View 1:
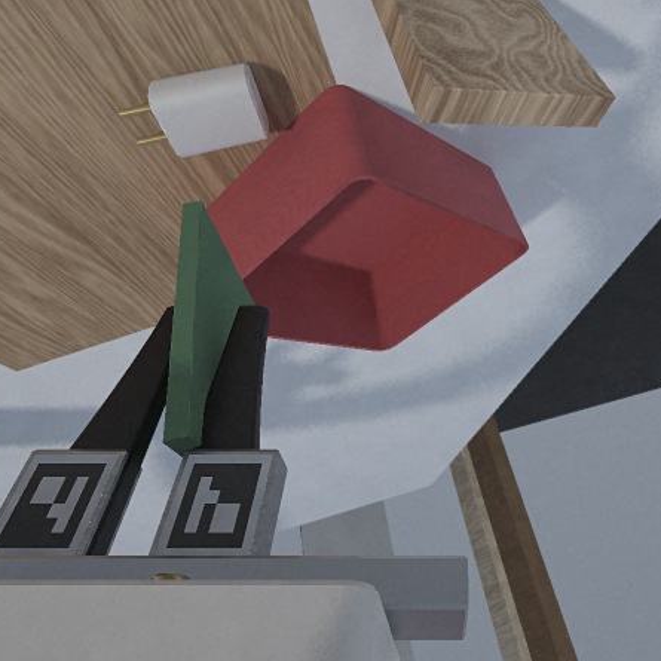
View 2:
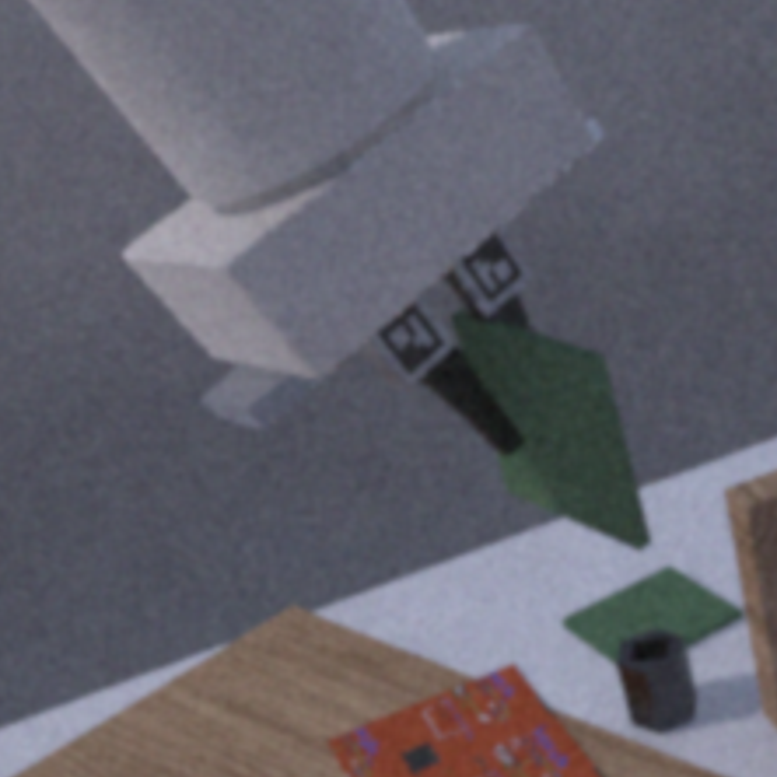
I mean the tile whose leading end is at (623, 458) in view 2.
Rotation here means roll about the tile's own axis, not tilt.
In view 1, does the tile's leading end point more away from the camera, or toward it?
Away
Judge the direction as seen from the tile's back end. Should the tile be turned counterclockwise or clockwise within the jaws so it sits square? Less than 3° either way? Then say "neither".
Clockwise
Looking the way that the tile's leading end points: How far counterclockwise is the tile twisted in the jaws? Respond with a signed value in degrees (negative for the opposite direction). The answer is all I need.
15
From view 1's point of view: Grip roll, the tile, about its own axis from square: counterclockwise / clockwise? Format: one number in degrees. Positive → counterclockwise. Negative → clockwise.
15
